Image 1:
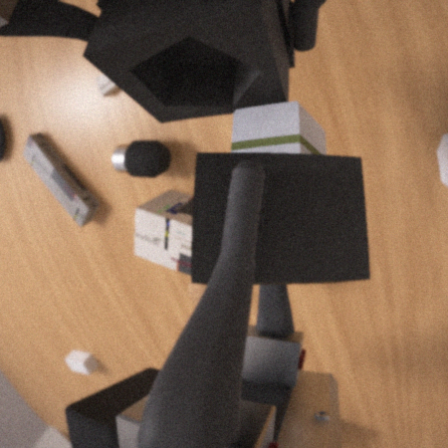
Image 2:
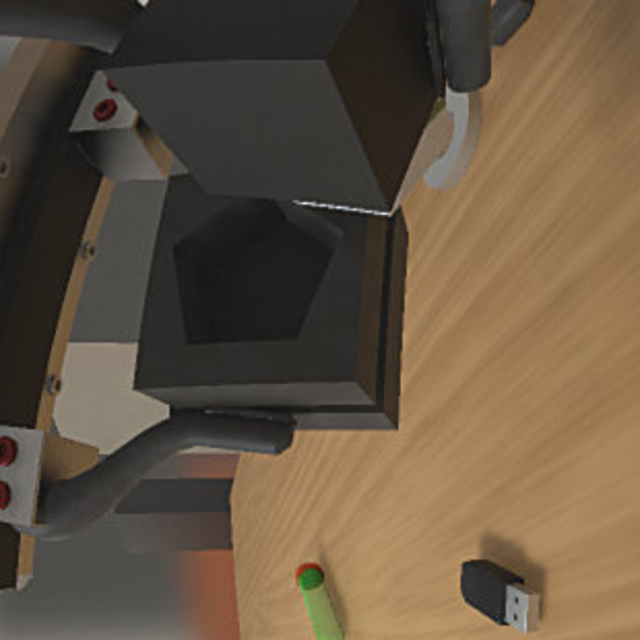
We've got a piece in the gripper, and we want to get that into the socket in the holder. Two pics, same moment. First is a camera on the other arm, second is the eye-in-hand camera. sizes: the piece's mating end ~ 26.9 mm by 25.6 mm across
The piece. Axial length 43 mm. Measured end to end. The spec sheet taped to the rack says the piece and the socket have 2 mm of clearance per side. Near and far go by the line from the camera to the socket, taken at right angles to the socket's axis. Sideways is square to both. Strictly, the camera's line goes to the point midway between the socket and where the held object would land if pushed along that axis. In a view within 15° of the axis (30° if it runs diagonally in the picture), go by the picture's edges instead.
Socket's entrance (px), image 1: x=194, y=80
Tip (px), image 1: x=275, y=125
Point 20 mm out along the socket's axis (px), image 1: x=184, y=155
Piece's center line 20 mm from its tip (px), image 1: x=275, y=192
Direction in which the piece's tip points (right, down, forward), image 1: [-0.03, -0.99, 0.16]
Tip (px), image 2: x=367, y=154
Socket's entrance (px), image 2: x=249, y=265
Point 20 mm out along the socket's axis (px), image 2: x=200, y=209
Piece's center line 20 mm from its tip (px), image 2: x=333, y=74
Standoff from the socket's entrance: 5.0 mm
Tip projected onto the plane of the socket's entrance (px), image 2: x=372, y=170
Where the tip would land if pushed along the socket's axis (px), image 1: x=276, y=110
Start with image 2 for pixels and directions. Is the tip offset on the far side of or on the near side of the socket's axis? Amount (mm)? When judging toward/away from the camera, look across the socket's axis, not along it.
4.5 mm to the far side
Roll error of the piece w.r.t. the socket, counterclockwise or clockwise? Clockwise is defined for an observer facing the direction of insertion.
Clockwise
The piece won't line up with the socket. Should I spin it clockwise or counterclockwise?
Spin it 14° counterclockwise.
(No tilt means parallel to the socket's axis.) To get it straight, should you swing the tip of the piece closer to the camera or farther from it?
farther
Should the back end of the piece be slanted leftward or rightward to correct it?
It should be slanted rightward.
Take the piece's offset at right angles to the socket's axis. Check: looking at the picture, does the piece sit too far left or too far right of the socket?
Too far right
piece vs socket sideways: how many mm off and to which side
25.6 mm, right
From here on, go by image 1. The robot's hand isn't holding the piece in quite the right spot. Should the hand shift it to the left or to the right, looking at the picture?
It should shift it to the left.
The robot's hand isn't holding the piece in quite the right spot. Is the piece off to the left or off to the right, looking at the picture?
It's off to the right.
